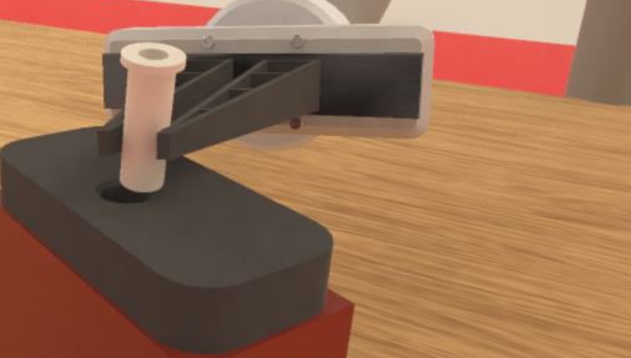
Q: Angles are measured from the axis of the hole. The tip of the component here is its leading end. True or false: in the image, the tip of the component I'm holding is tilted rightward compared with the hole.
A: False

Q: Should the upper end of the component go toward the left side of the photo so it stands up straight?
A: Yes

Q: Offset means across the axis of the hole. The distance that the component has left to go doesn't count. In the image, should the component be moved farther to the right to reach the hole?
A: No

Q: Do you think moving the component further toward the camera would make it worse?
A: Yes

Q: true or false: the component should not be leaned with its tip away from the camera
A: true
